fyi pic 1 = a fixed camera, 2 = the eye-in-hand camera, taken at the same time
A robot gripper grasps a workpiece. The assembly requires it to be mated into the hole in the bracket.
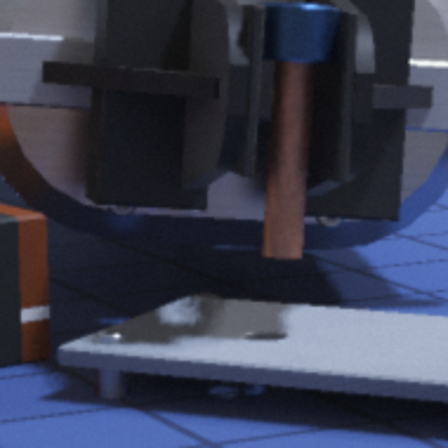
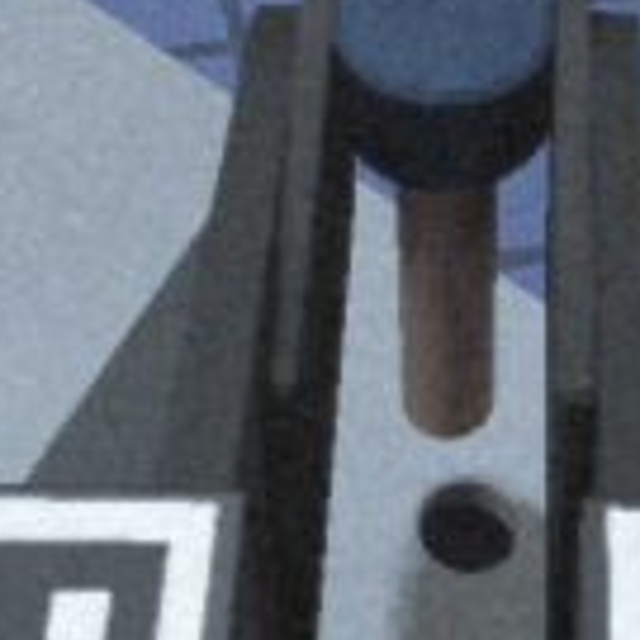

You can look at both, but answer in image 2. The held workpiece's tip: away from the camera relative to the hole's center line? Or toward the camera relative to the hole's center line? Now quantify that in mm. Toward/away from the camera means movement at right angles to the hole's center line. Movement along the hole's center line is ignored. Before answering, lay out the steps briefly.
Image 2: lower end at (448, 396), hole at (470, 524)
Image 1: lower end at (281, 256), hole at (264, 335)
Let g be the gap along the axis, d the offset away from image 2's camera, and s the offset to the right in image 2
s ≈ -2.5 mm
In image 2 it looks 6.7 mm out along the axis: 0.56 g + 0.83 d + 0.01 s = 6.7
In image 1 it looks 11.2 mm out along the axis: 0.98 g - 0.21 d - 0.01 s = 11.2
Solving: g = 11.5 mm, d = 0.4 mm
Final answer: Away, 0.4 mm
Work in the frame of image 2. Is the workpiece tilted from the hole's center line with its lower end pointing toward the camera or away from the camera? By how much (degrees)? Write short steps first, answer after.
If it were straight, the workpiece would be seen about 36° from end-on
It's seen about 32° from end-on
Its upper end leans 36 - 32 = 4° toward the camera, so its lower end points away from the camera
Final answer: Away, 4°
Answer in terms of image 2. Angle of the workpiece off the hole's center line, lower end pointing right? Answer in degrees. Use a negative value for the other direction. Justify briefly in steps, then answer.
Lower end at (448, 396)
30 mm back along its center line: (446, 74)
If it were straight, that would be at (501, 42)
The difference has a component of 48.5 px left
At about 18.92 px/mm, that's 48.5 / 18.92 = 2.6 mm
Its upper end leans asin(2.6 / 30) = 5° that way, so its lower end points right
Final answer: 5
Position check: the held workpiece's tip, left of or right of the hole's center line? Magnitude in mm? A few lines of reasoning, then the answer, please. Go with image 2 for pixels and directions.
Lower end at (448, 396), hole at (470, 524)
Gap along the axis ≈ 11.5 mm
Pushed straight in, it lands at (431, 511)
Its miss has a component of 40.4 px left
Scale that way ≈ 15.86 px/mm
Offset = 40.4 / 15.86 = 2.5 mm
Final answer: Left, 2.5 mm
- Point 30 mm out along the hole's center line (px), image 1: (261, 125)
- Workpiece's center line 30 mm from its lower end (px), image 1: (296, 42)
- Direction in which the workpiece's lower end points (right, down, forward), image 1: [-0.07, 0.99, 0.09]
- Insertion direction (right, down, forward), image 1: [0.01, 0.98, 0.19]
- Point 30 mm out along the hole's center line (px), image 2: (523, 202)
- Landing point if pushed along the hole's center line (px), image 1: (282, 336)
